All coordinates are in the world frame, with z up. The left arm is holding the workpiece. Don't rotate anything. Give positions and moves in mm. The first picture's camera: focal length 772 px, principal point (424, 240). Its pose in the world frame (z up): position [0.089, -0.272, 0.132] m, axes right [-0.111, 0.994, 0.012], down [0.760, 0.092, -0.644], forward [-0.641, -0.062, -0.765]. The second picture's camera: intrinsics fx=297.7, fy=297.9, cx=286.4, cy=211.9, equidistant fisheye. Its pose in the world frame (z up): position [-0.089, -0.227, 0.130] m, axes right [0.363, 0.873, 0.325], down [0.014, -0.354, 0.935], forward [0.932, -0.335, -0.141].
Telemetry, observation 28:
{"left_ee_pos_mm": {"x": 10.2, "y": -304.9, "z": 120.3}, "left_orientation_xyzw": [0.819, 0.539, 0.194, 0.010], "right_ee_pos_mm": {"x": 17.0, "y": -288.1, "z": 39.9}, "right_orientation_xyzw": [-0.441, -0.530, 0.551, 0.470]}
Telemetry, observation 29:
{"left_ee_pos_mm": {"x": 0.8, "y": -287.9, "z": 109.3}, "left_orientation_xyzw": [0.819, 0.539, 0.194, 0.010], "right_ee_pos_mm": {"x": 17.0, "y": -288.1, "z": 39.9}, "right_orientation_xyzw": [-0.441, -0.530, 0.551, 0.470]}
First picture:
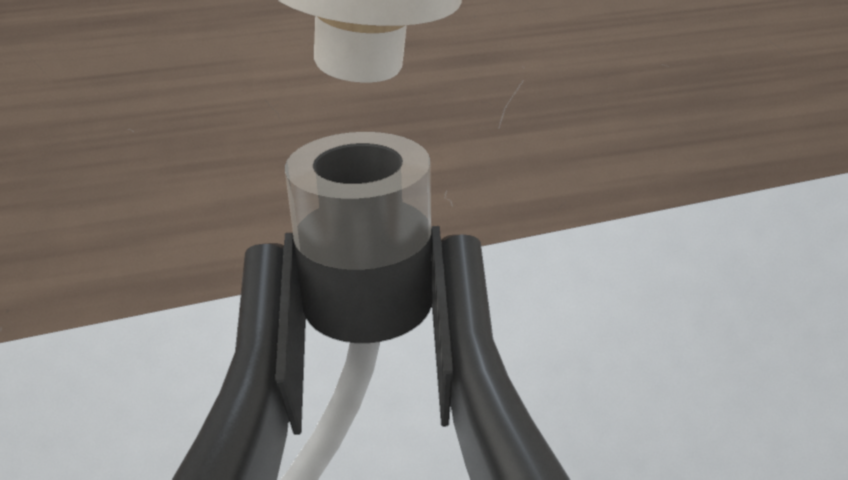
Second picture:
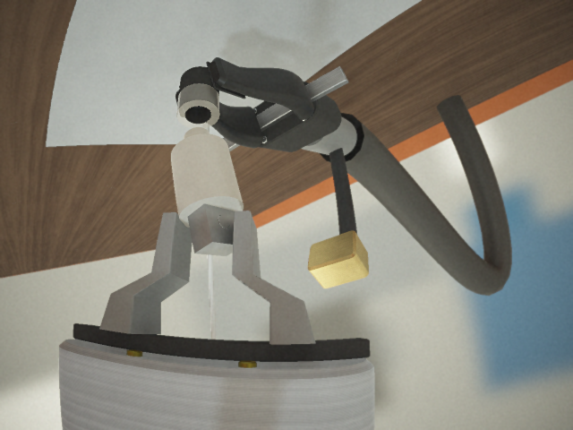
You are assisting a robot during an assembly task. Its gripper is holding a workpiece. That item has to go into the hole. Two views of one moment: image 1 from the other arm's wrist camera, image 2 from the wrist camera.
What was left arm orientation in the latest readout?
[0.819, 0.539, 0.194, 0.010]

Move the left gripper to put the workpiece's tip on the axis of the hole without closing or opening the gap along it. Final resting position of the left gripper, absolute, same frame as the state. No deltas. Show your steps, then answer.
Now at {"x": 0.8, "y": -287.9, "z": 109.3}
Move by {"x": 1.4, "y": -0.7, "z": 0.4}
x: 0.8 + 1.4 = 2.2
y: -287.9 - 0.7 = -288.6
z: 109.3 + 0.4 = 109.7
Final answer: {"x": 2.2, "y": -288.6, "z": 109.7}

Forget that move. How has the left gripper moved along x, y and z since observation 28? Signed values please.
{"x": -9.4, "y": 17.0, "z": -11.0}

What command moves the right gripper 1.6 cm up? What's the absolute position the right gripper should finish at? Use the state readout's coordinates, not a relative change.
{"x": 17.0, "y": -288.1, "z": 55.9}
